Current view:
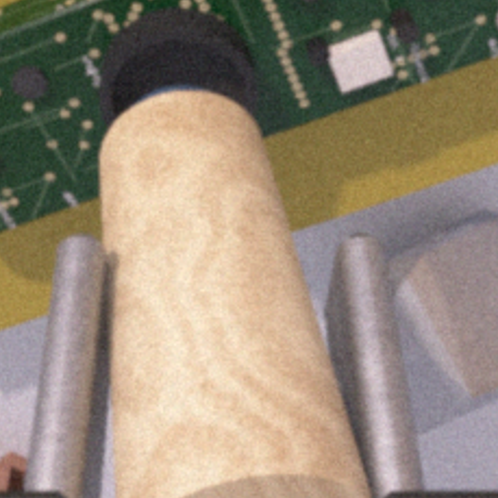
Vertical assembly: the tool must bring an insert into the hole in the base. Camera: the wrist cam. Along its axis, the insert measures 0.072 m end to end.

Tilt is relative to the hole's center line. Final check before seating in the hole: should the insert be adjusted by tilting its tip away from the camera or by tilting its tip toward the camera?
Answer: It should be adjusted by tilting its tip 2° away from the camera.
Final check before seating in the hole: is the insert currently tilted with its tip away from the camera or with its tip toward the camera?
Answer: It is tilted with its tip 2° toward the camera.
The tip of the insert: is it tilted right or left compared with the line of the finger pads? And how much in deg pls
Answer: left, 8°
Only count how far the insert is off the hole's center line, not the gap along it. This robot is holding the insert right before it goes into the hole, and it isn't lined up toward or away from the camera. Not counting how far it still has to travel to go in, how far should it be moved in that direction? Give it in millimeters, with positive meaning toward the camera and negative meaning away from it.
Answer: +3.6 mm
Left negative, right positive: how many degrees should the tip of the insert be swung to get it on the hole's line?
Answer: 5°
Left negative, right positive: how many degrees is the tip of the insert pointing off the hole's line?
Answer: -5°
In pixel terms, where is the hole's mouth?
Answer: (178, 99)
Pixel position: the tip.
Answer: (178, 133)
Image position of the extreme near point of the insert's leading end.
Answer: (177, 85)
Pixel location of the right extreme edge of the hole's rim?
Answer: (246, 97)
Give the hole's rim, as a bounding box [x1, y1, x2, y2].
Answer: [110, 40, 246, 153]
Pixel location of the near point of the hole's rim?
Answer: (177, 40)
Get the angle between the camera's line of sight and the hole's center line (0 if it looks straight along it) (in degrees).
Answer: 34°
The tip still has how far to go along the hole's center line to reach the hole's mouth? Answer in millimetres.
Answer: 5.2 mm
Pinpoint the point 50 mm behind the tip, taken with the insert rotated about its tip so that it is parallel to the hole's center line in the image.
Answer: (182, 369)
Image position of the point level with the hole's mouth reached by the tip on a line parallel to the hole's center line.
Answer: (177, 116)
